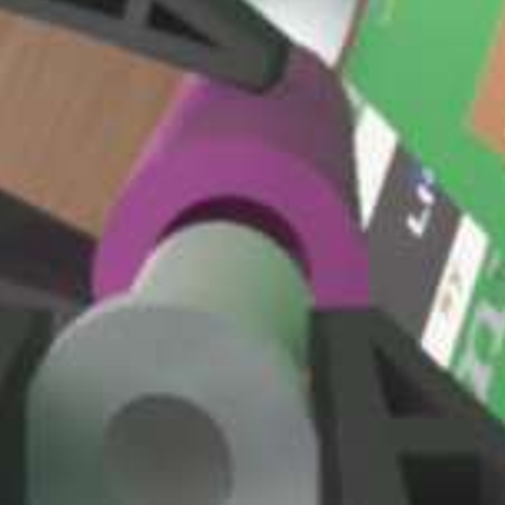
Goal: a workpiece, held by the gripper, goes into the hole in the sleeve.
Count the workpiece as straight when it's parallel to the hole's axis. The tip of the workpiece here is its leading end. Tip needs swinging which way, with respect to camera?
Away from the camera.
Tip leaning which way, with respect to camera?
Toward the camera.
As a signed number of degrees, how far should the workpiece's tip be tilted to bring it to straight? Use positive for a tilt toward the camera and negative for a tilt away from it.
-4°
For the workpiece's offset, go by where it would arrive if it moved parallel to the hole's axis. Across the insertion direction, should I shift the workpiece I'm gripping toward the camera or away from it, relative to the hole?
I should shift it away from the camera.
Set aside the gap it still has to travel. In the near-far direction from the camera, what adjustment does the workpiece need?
Move it farther from the camera.
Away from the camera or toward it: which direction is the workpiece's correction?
Away from the camera.
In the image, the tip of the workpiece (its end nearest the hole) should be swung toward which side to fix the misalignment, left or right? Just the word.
left
